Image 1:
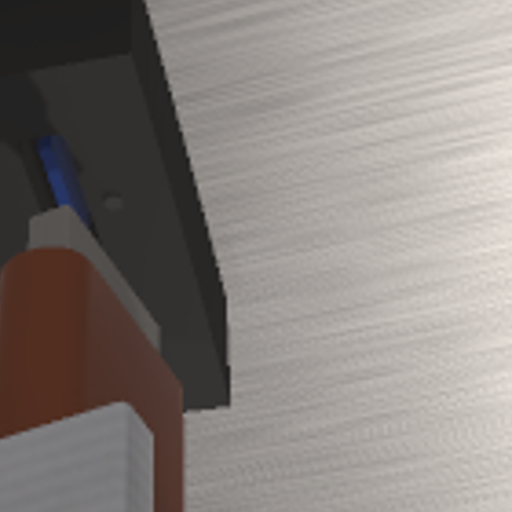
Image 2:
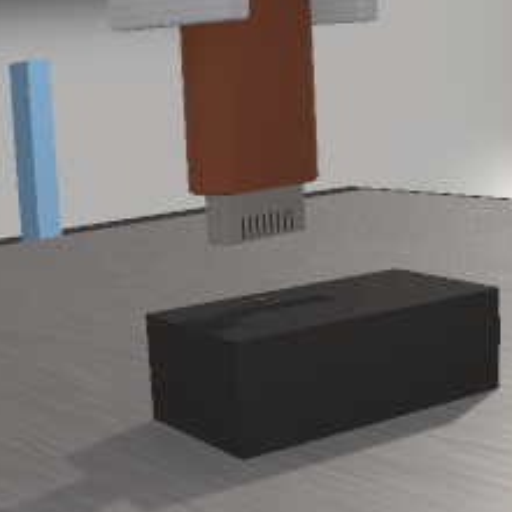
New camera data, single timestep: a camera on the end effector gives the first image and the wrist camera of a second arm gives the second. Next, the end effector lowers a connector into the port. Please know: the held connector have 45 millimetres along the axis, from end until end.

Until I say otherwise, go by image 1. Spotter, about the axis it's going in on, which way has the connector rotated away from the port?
Counterclockwise

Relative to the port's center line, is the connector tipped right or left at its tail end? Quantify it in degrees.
0 degrees

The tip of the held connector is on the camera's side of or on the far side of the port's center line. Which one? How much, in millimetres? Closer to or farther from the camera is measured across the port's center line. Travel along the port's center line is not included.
2 mm to the camera's side

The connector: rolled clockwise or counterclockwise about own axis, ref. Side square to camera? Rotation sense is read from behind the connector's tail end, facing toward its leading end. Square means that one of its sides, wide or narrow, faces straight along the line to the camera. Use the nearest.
Counterclockwise

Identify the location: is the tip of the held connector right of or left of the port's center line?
Right

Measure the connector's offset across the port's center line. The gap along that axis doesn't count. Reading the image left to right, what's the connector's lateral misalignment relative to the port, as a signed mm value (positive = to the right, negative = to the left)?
+4 mm
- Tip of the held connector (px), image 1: (96, 274)
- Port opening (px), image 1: (64, 208)
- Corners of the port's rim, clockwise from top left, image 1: (14, 141), (63, 133), (110, 271), (65, 278)
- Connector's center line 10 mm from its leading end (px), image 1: (94, 348)
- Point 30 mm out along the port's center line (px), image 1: (53, 429)
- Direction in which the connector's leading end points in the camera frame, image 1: [0.07, -0.82, 0.57]
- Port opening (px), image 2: (278, 306)
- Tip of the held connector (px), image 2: (258, 236)
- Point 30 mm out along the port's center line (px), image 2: (270, 122)
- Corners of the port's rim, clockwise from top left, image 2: (217, 313), (318, 294), (337, 298), (234, 318)
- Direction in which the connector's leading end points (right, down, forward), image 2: [0.05, 0.97, 0.22]
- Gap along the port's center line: 11 mm
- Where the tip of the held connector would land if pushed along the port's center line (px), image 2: (261, 303)
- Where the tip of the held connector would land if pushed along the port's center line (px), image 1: (98, 197)

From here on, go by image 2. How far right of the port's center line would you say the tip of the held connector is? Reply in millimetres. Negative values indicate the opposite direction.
-3

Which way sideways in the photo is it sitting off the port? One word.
left
